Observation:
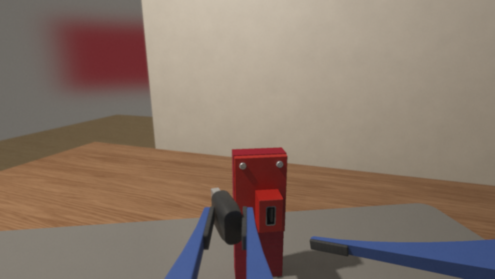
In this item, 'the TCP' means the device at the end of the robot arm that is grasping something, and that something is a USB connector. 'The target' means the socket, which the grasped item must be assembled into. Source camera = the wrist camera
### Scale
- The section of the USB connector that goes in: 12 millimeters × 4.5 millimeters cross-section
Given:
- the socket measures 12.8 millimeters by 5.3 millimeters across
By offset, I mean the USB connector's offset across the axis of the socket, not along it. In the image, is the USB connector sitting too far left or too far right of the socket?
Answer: Left

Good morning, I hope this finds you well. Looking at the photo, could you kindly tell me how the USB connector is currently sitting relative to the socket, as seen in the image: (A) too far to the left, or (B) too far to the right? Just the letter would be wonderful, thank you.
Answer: A

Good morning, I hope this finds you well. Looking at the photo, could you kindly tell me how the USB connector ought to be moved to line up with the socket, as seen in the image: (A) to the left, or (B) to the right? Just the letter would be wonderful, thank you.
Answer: B

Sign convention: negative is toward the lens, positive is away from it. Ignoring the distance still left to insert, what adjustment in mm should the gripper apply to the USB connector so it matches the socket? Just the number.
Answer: 32.9

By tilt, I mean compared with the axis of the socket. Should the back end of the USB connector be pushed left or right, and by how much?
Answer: Left, 14°

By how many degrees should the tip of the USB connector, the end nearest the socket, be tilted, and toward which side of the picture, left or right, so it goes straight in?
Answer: 14° to the right

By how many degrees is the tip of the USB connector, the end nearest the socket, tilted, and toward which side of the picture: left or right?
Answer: 14° to the left
